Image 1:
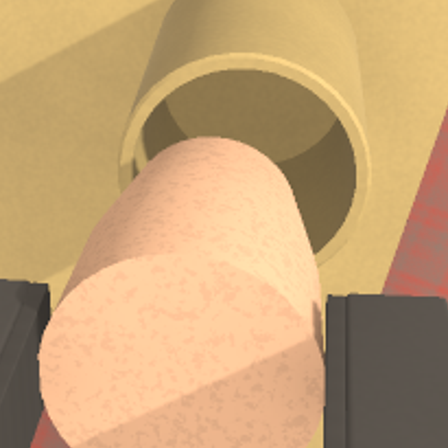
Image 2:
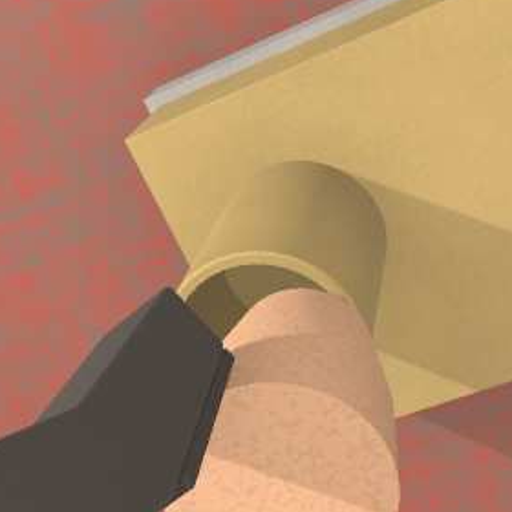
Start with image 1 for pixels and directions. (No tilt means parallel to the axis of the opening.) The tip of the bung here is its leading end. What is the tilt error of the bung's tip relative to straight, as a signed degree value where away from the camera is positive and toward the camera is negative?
-2.5°
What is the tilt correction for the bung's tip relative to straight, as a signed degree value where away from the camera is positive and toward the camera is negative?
+2.5°
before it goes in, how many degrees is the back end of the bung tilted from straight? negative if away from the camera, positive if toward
-2.5°
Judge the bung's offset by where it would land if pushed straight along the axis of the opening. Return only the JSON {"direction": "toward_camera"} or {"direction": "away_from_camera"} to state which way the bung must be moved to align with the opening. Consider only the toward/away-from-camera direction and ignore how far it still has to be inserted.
{"direction": "toward_camera"}
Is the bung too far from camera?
Yes
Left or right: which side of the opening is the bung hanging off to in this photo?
left
